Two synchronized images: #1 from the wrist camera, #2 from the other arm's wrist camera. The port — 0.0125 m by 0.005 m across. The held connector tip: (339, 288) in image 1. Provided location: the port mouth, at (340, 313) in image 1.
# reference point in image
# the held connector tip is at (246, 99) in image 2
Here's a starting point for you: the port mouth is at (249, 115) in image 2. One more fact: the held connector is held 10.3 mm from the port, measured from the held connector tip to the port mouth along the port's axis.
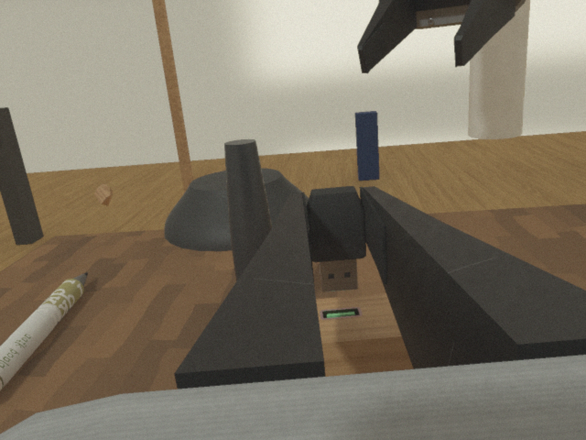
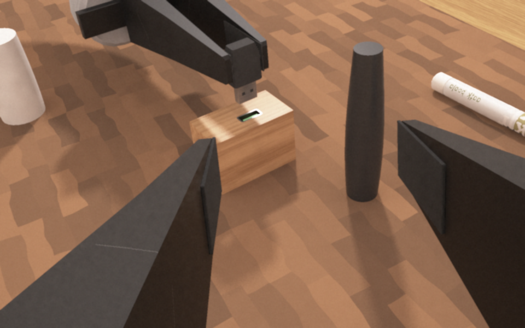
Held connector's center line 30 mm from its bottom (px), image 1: (334, 202)
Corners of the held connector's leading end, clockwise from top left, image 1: (321, 286), (356, 283), (358, 289), (322, 292)
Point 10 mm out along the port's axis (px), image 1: (339, 287)
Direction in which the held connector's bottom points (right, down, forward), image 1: [0.09, 0.94, 0.32]
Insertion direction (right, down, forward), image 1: [0.09, 0.94, 0.32]
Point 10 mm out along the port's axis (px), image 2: (247, 100)
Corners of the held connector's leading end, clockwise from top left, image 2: (235, 101), (253, 93), (257, 97), (239, 104)
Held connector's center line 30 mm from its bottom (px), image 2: (240, 50)
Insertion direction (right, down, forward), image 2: [0.08, 0.78, 0.62]
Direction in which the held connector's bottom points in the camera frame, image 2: [0.08, 0.78, 0.62]
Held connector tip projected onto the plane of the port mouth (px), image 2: (248, 114)
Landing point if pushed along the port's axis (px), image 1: (341, 315)
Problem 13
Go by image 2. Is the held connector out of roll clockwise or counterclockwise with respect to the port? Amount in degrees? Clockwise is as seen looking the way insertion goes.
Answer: Clockwise, 0.1°
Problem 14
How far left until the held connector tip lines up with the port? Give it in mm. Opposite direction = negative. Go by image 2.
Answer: -0.6
